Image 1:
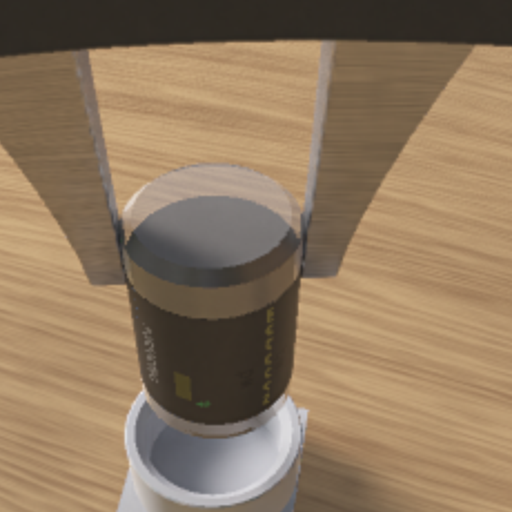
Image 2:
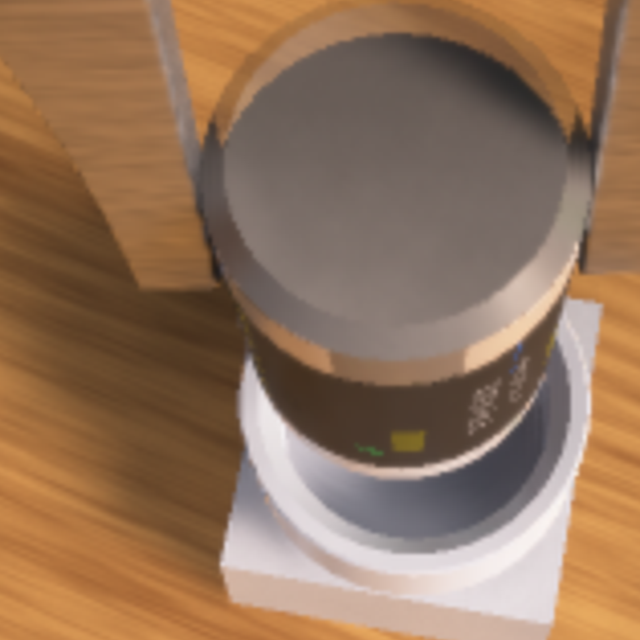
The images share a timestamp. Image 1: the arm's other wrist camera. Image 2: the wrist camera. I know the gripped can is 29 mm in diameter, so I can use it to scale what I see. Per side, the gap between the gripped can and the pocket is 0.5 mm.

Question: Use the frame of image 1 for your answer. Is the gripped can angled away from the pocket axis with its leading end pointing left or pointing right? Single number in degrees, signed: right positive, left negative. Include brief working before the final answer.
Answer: Leading end at (217, 382)
30 mm back along its center line: (213, 273)
If it were straight, that would be at (213, 273)
The difference has a component of 0.0 px right
At about 6.0 px/mm, that's 0.0 / 6.0 = 0.0 mm
Its tail end leans asin(0.0 / 30) = 0° that way
Answer: 0

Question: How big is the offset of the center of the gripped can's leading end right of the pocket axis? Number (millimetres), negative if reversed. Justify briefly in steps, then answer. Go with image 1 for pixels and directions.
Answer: Leading end at (217, 382), pocket at (213, 429)
Gap along the axis ≈ 18.4 mm
Pushed straight in, it lands at (219, 434)
Its miss has a component of 5.6 px right
Scale that way ≈ 4.66 px/mm
Offset = 5.6 / 4.66 = 1.2 mm
Answer: 1.2

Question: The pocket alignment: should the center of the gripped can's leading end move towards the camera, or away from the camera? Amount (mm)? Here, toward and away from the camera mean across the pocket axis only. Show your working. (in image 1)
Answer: Image 1: leading end at (217, 382), pocket at (213, 429)
Image 2: leading end at (400, 337), pocket at (414, 398)
Let g be the gap along the axis, d the offset away from image 1's camera, and s the offset to the right in image 1
s ≈ 1.2 mm
In image 1 it looks 9.1 mm out along the axis: 0.55 g + 0.83 d - 0.01 s = 9.1
In image 2 it looks 6.0 mm out along the axis: 0.26 g - 0.97 d - 0.03 s = 6.0
Solving: g = 18.5 mm, d = -1.3 mm
Answer: 1.3 mm away
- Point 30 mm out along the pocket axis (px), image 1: (209, 339)
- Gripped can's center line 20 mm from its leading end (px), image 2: (398, 269)
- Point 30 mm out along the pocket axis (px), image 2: (413, 313)
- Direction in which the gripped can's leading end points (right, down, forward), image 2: [0.03, 0.23, 0.97]
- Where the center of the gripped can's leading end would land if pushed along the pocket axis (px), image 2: (402, 387)
